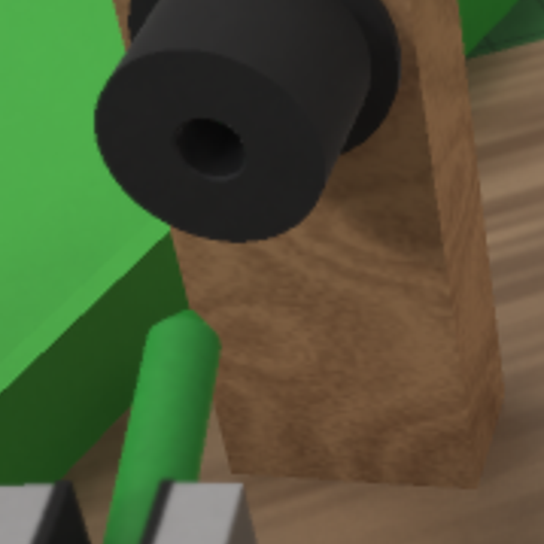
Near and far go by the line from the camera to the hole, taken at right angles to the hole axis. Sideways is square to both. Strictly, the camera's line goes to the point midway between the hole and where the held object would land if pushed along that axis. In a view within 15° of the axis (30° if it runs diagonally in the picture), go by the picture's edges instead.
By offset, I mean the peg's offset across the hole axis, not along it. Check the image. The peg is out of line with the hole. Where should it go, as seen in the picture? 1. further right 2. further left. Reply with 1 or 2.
2
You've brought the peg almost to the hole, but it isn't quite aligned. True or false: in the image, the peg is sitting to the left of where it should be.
False
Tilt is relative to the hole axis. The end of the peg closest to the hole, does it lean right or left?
It leans left.
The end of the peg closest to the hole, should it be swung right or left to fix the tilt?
It should be swung right.
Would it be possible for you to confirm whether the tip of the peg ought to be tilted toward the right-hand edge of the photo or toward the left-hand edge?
It ought to be tilted toward the right-hand edge.
